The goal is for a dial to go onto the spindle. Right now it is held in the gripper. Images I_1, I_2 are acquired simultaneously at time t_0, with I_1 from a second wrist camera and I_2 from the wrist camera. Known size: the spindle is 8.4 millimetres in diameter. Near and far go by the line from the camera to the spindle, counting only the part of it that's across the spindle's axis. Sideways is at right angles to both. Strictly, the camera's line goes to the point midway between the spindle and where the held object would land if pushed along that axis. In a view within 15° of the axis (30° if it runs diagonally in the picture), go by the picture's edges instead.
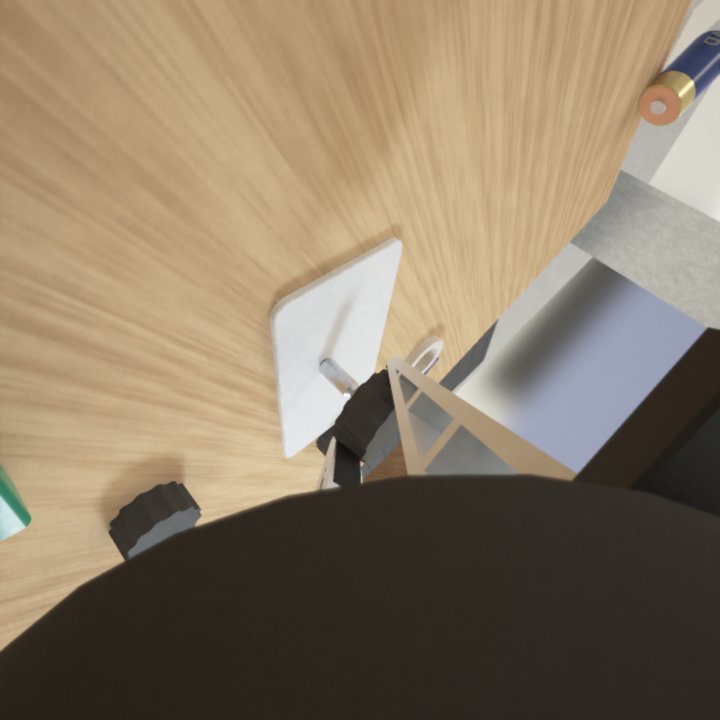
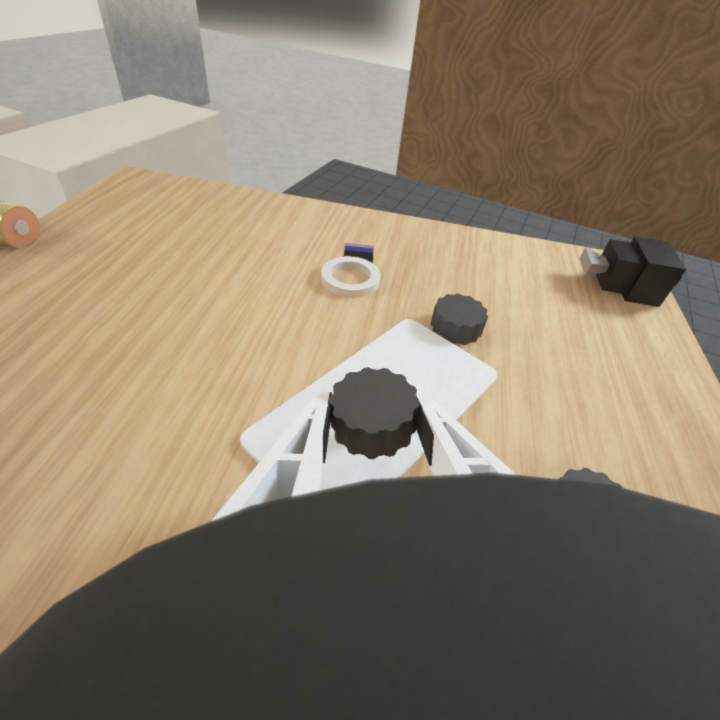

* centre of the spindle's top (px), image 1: x=353, y=392
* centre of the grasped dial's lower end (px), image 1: x=361, y=404
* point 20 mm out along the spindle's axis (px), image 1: x=387, y=425
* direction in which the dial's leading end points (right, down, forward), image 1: [-0.75, -0.56, 0.34]
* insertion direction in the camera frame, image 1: [-0.68, -0.63, 0.37]
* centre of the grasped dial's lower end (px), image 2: x=373, y=423
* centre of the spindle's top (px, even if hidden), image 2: x=383, y=397
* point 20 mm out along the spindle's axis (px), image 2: x=389, y=364
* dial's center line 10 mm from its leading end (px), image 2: x=373, y=405
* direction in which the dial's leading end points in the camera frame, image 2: [0.01, 0.74, 0.67]
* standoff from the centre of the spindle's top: 14.0 mm
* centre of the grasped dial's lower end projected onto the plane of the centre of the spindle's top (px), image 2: x=369, y=445
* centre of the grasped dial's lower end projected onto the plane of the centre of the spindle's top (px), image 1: x=335, y=379
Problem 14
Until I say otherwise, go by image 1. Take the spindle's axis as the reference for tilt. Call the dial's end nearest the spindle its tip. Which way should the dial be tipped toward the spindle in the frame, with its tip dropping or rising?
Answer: rising
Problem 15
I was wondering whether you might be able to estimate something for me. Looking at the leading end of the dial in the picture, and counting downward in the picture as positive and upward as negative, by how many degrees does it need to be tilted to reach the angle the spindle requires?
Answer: -6°
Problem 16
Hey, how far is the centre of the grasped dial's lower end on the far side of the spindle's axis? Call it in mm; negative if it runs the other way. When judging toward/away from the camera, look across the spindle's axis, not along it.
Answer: -25.4
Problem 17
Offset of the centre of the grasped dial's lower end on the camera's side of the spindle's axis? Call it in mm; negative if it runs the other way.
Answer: 25.4
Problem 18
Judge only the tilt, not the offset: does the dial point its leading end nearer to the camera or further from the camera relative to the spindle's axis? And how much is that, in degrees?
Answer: nearer, 1°
